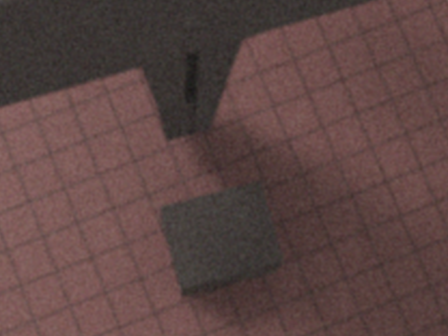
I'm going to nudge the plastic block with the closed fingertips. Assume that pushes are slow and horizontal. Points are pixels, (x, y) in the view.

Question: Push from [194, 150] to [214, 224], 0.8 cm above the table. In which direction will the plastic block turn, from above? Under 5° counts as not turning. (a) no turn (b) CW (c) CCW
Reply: a
